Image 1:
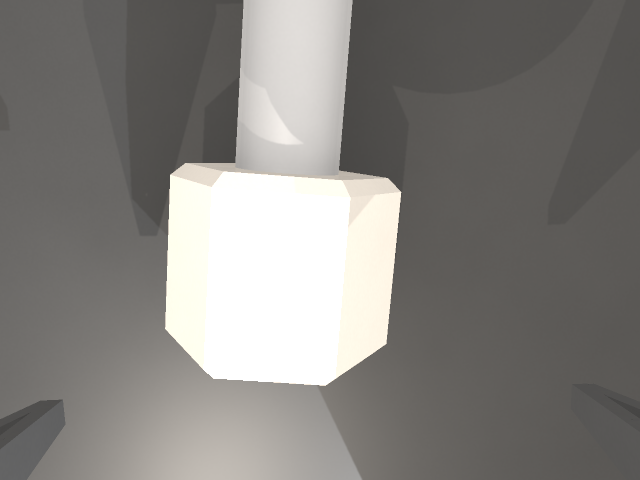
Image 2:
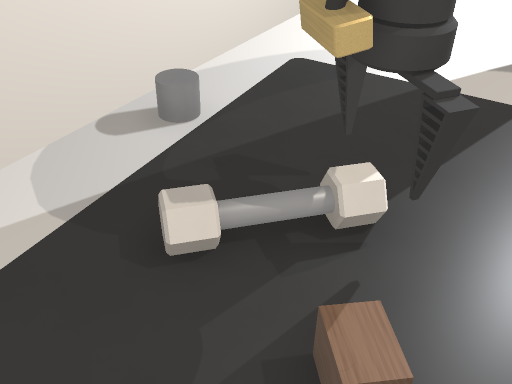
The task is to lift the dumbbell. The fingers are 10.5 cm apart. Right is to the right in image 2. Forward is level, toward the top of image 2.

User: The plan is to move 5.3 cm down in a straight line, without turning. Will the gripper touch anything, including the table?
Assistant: Yes
